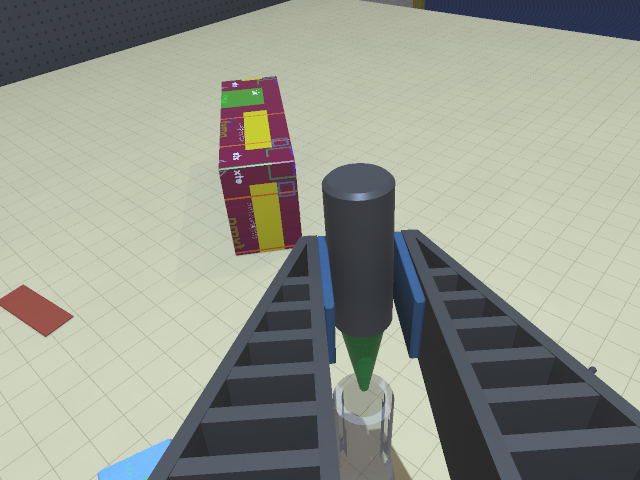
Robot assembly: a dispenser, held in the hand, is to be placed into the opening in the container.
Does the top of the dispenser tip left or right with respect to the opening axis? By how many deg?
left, 1°
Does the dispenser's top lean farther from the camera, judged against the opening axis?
yes
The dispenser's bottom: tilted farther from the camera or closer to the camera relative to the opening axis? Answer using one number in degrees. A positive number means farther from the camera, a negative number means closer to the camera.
-3
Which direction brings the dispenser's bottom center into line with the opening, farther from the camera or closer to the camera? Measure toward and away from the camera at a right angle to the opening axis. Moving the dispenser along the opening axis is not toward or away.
farther
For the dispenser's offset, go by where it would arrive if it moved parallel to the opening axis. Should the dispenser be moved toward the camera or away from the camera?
away from the camera
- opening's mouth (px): (363, 397)
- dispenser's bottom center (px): (364, 387)
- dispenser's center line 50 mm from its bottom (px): (359, 239)
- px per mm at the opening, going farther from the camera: 3.1
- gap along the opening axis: 6 mm
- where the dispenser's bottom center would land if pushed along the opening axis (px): (364, 399)
